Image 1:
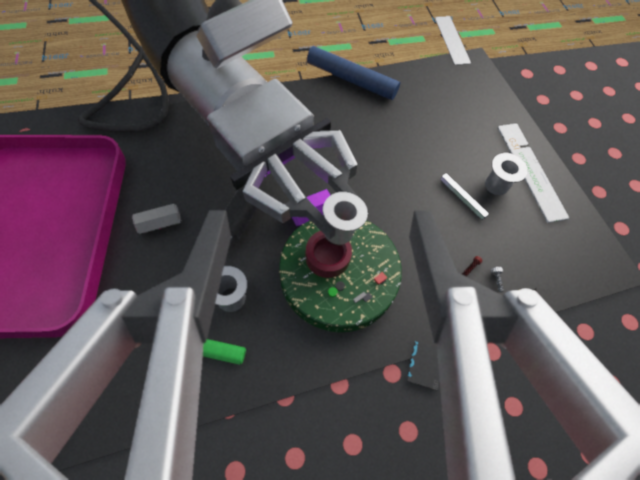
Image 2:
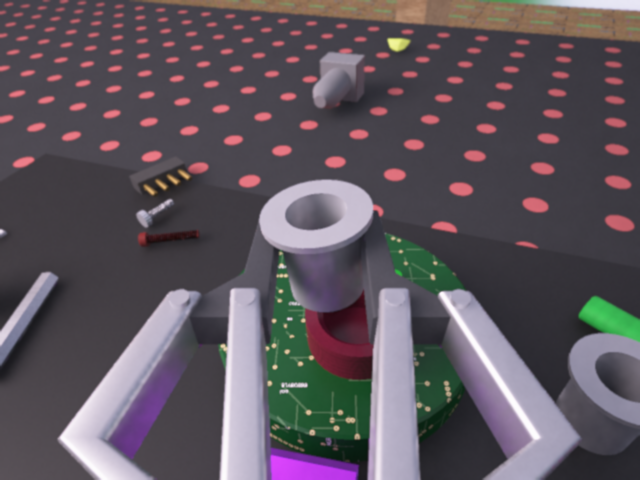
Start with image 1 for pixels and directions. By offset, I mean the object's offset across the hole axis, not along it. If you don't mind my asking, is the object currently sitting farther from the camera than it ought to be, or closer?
farther
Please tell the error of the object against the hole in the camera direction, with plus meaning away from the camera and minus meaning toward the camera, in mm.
+8.9 mm
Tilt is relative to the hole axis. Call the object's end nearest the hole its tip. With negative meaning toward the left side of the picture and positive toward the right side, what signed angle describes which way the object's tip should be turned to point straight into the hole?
+5°
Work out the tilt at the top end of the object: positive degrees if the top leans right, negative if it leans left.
+5°
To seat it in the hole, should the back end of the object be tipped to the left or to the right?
left
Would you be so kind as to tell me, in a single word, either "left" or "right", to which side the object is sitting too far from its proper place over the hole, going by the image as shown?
right
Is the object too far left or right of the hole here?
right
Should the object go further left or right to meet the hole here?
left
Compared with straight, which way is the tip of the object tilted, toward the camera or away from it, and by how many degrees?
Toward the camera, 2°
